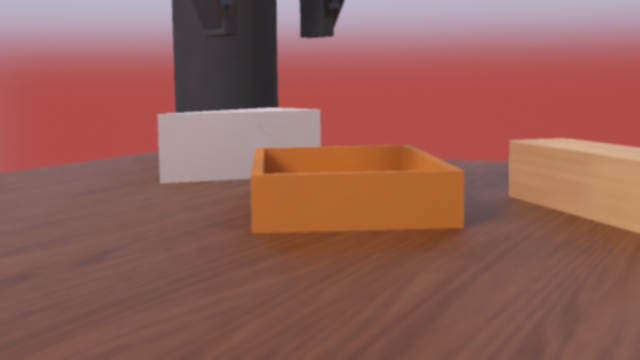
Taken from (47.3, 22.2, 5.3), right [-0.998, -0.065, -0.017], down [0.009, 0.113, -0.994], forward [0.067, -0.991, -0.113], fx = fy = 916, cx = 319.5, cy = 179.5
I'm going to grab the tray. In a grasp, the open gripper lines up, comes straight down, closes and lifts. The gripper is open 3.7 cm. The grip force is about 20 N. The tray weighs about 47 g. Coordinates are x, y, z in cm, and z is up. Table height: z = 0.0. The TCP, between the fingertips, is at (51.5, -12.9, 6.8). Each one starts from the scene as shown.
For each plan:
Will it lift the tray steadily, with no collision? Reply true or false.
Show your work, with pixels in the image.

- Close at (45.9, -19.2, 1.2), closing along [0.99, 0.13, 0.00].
Open fingertips: (371, 167) and (453, 165)
Their height above the table: 1.2 cm
Way in: clear.
The fingers overlap it by 0.8 cm from their tips.
Width at the pads: 0.3 cm
Once gripped, the pads press on it head-on.
Weight: about 47 g
Center of mass: (343, 190), 5.1 cm horizontally from the middle of where it's gripped
The pads can hold that.
Answer: true

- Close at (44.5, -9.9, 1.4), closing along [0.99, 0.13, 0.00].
Open fingertips: (409, 188) and (514, 186)
Their height above the table: 1.4 cm
Way in: a finger hits the tray at (395, 172).
Answer: false

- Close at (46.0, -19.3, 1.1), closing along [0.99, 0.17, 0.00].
Open fingertips: (370, 169) and (450, 167)
Their height above the table: 1.1 cm
Way in: clear.
The fingers overlap it by 0.9 cm from their tips.
Width at the pads: 0.3 cm
Once gripped, the pads press on it head-on.
Weight: about 47 g
Center of mass: (343, 190), 5.2 cm horizontally from the middle of where it's gripped
The pads can hold that.
Answer: true
